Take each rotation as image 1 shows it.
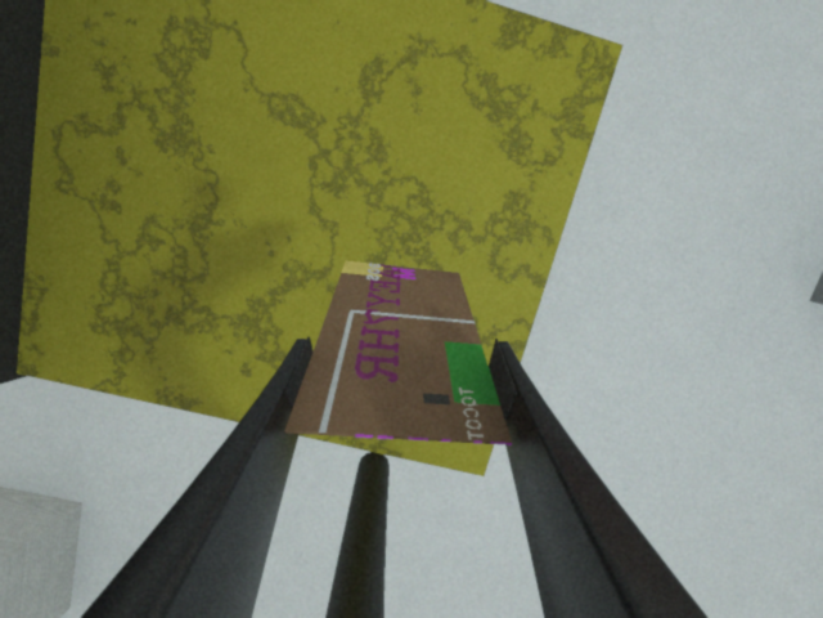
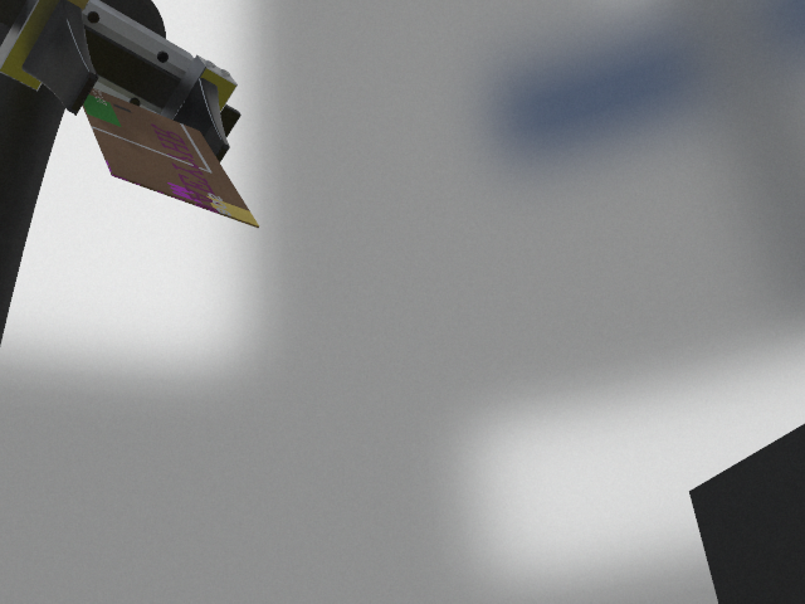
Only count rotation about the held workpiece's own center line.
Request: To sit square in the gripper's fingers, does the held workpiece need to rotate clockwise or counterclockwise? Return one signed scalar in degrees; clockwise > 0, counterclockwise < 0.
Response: -6

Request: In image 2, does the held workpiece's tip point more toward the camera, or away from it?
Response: Toward

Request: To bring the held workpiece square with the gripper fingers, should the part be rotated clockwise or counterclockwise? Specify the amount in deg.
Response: 6° counterclockwise
